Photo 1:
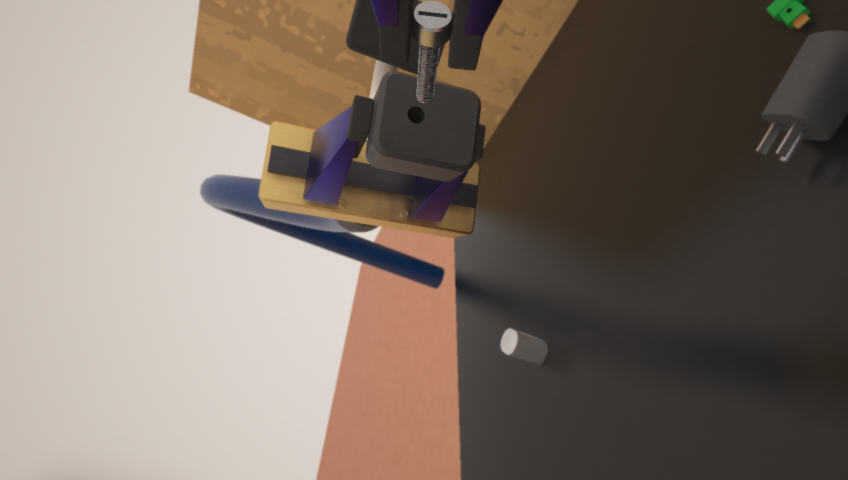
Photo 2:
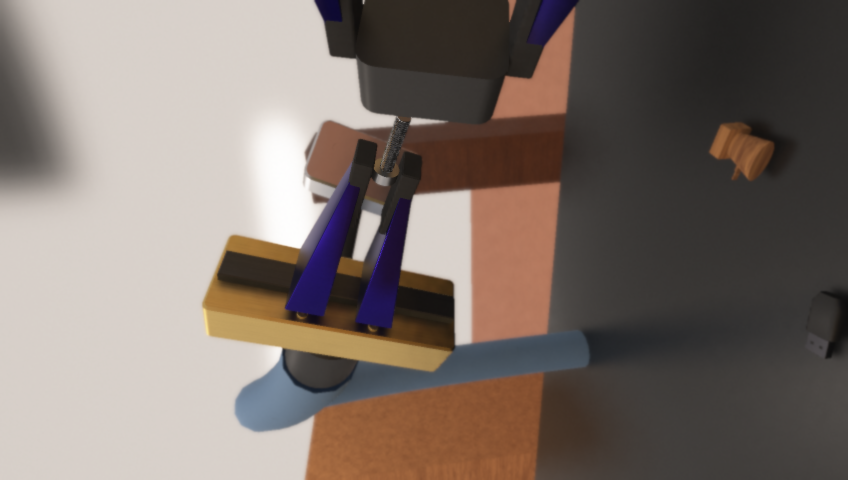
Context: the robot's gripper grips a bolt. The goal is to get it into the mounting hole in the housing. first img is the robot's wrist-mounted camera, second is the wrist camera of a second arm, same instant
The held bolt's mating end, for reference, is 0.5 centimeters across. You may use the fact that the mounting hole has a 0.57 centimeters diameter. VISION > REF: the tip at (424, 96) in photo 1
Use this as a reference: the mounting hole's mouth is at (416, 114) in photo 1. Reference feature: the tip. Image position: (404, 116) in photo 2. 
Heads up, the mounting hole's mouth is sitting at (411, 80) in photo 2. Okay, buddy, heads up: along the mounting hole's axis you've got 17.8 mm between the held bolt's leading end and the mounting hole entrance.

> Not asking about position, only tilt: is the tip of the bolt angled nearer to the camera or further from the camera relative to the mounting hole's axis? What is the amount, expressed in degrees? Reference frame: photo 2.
16 degrees further

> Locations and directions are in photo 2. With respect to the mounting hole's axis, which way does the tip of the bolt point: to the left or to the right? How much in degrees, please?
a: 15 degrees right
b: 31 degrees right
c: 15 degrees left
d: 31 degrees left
a

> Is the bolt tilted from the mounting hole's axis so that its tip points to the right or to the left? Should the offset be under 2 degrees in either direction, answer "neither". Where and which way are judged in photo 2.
right

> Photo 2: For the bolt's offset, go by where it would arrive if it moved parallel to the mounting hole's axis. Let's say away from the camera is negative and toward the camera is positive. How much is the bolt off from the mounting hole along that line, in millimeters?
-2 mm

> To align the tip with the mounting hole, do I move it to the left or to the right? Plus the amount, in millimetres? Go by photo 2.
2 mm right

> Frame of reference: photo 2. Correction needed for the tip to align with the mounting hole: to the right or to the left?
right
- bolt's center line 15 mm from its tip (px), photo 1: (428, 55)
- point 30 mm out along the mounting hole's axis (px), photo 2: (408, 144)
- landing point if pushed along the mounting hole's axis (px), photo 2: (405, 75)
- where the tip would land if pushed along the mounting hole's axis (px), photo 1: (409, 118)
